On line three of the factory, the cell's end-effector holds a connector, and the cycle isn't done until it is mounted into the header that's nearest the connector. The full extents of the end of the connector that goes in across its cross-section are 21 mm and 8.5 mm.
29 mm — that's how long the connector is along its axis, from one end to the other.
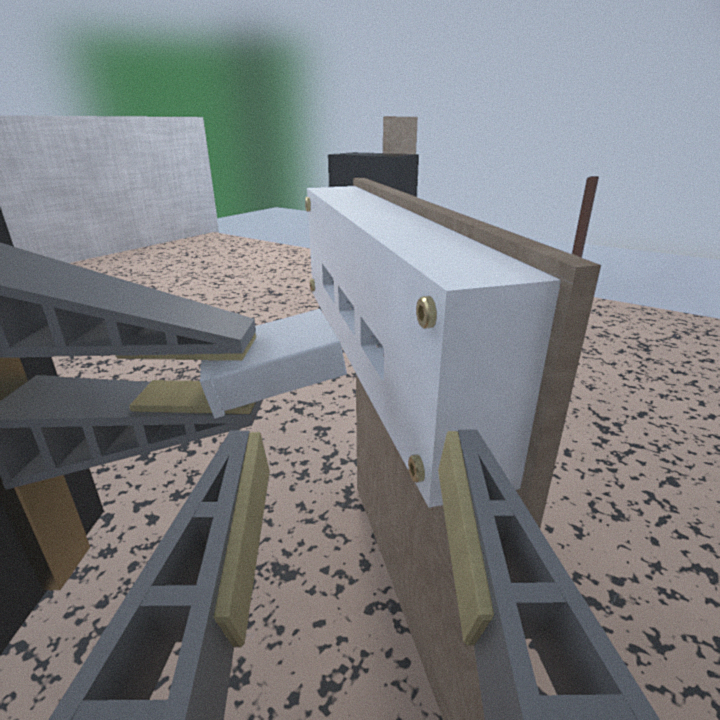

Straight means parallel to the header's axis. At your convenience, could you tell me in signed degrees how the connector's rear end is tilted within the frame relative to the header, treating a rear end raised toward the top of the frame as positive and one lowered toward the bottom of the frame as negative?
-9°

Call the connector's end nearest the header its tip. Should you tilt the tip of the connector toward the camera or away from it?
away

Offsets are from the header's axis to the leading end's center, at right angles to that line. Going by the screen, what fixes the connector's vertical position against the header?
Bring it lower

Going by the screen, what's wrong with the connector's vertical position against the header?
It's high

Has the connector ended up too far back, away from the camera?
No

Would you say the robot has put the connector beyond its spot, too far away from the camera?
No

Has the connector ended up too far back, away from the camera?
No
